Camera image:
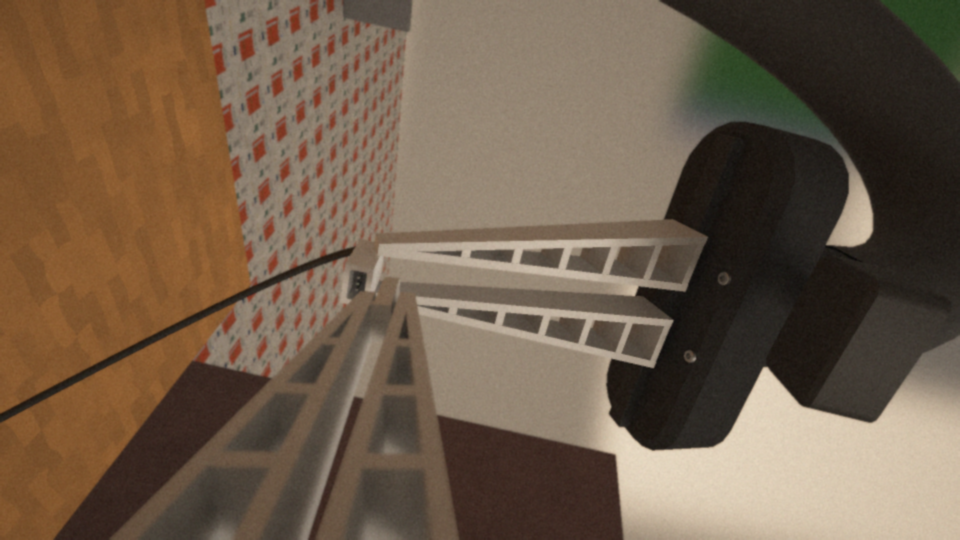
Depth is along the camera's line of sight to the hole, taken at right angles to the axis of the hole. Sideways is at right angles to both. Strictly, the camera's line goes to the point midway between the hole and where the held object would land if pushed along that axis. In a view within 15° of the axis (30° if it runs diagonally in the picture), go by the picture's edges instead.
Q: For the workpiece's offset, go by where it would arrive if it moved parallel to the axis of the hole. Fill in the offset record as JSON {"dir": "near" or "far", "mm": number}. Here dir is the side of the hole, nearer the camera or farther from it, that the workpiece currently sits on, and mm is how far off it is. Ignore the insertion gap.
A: {"dir": "near", "mm": 5}

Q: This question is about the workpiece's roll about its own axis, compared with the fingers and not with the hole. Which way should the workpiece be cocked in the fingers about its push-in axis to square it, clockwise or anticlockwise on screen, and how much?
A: anticlockwise, 3°

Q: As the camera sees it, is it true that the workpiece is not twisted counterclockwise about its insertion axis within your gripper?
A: Yes

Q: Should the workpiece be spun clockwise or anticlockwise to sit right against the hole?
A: clockwise

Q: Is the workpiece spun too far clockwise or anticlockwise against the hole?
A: anticlockwise

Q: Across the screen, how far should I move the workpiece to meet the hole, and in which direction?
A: 10 mm to the left

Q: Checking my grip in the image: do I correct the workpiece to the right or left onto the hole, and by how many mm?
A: Left, 10 mm
